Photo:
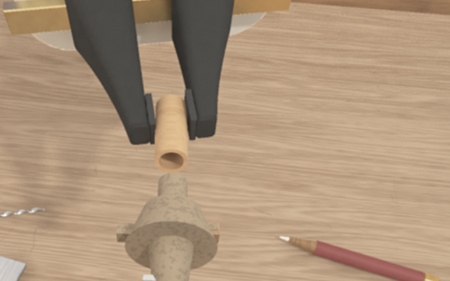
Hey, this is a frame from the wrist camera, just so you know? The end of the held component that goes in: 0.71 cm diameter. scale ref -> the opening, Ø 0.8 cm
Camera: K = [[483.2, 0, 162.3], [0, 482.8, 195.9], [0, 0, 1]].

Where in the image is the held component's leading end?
(172, 182)

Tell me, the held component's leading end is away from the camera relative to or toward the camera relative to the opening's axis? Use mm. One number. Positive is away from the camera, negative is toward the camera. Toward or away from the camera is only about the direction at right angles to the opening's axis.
-23.2

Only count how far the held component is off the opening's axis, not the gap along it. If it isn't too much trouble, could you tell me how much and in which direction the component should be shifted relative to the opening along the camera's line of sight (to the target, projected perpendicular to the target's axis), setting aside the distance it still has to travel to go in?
23.2 mm away from the camera

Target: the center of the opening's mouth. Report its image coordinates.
(171, 161)

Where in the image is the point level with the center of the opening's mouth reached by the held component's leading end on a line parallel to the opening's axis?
(172, 103)

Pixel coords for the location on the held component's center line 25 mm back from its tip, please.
(170, 272)

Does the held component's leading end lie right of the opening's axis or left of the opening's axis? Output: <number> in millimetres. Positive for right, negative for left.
0.4

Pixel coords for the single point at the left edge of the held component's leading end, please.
(158, 181)

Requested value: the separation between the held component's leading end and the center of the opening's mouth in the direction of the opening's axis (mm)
30.1 mm

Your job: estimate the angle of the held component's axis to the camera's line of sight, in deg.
49 deg

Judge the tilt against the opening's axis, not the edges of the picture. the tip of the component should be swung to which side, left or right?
left

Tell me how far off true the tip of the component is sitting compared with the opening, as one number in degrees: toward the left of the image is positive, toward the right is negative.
-2°

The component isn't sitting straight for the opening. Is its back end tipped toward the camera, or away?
Away

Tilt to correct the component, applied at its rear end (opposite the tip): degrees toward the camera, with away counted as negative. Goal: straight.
2°

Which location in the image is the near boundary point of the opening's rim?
(171, 152)

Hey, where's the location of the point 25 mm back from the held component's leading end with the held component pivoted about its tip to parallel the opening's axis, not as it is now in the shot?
(173, 270)
